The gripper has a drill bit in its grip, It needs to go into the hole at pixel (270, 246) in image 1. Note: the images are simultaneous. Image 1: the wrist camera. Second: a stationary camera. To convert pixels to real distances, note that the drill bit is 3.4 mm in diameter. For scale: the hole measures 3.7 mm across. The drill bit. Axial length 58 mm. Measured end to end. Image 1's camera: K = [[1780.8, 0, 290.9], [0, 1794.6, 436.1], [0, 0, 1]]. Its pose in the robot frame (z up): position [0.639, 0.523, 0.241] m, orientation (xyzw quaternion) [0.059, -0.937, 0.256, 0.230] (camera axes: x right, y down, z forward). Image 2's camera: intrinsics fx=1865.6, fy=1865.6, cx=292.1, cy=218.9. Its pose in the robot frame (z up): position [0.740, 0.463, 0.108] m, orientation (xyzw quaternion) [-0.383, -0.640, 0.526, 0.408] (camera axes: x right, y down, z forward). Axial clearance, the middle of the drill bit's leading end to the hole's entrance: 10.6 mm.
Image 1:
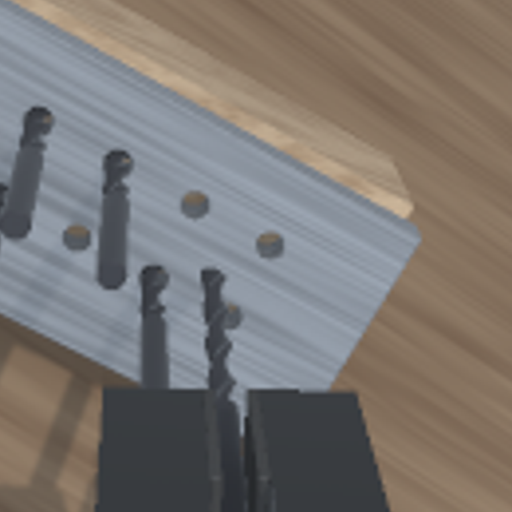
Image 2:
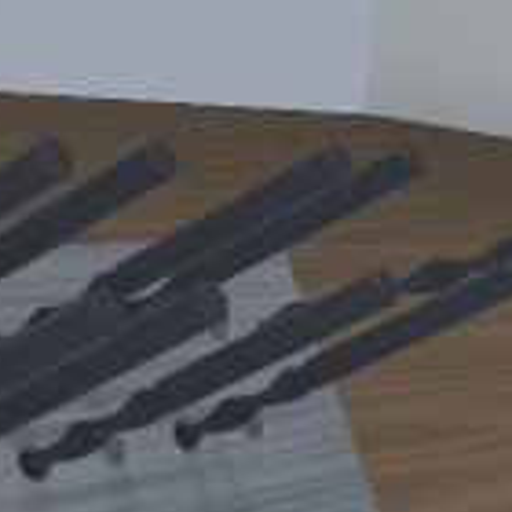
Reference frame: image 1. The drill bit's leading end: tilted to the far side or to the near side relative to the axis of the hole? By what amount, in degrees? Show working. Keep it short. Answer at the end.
Leading end at (214, 273)
50 mm back along its center line: (231, 504)
If it were straight, that would be at (230, 436)
The difference has a component of 69.9 px to the far side
At about 8.99 px/mm, that's 69.9 / 8.99 = 7.8 mm
Its tail end leans asin(7.8 / 50) = 9° that way, so its leading end points to the near side
Answer: near side, 9°

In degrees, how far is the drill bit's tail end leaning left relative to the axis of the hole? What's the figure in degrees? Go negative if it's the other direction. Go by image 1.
+1

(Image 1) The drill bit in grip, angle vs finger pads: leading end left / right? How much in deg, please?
0°

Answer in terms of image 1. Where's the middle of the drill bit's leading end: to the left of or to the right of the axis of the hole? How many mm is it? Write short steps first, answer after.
Leading end at (214, 273), hole at (270, 246)
Gap along the axis ≈ 10.6 mm
Pushed straight in, it lands at (211, 247)
Its miss has a component of 58.6 px left
Scale that way ≈ 7.6 px/mm
Offset = 58.6 / 7.6 = 7.7 mm
Answer: left, 7.7 mm
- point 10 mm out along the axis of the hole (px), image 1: (275, 271)
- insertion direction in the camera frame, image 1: [-0.07, -0.41, 0.91]
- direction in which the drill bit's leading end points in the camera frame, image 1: [-0.07, -0.54, 0.84]
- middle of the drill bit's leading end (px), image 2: (263, 327)
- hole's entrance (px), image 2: (218, 325)
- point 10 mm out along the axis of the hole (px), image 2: (285, 291)
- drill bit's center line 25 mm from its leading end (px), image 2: (472, 264)
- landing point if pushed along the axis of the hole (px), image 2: (191, 363)

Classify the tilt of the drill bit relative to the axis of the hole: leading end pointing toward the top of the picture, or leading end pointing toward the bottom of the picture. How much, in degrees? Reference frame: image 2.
up, 9°

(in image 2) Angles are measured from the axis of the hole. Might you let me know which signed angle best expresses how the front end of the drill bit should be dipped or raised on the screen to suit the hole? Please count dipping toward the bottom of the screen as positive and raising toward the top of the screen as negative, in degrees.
+9°
